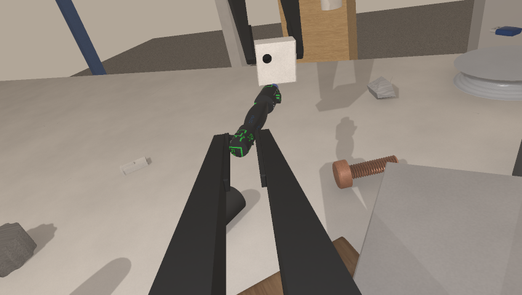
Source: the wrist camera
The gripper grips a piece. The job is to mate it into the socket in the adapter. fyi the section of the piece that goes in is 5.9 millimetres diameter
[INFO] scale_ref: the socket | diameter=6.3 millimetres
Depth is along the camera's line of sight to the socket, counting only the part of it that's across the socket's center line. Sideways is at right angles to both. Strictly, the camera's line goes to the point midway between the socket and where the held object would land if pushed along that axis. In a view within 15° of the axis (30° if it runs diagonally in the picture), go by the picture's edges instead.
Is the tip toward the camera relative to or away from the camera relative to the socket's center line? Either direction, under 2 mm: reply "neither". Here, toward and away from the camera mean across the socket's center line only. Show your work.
Tip at [274, 87], socket at [267, 58]
Gap along the axis ≈ 28.6 mm
Pushed straight in, it lands at [269, 74]
Its miss has a component of 15.2 px away from the camera
Scale that way ≈ 1.38 px/mm
Offset = 15.2 / 1.38 = 11.0 mm
So: away
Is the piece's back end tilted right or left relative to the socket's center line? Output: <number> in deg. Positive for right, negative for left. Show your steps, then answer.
Tip at [274, 87]
50 mm back along its center line: [253, 123]
If it were straight, that would be at [285, 121]
The difference has a component of 31.5 px left
At about 1.98 px/mm, that's 31.5 / 1.98 = 15.9 mm
Its back end leans asin(15.9 / 50) = 19° that way, so its tip points right
So: -19
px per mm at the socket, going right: 1.4
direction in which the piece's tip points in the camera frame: [0.25, -0.52, 0.82]
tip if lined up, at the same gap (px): [271, 70]
